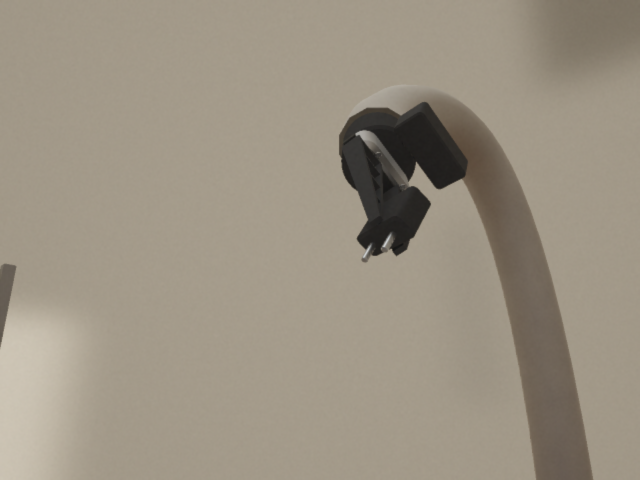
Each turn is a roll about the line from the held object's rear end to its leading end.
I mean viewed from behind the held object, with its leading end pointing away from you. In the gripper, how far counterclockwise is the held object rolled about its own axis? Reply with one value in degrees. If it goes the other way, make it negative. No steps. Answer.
-8
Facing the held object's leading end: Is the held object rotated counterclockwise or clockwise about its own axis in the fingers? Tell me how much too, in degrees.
8° counterclockwise
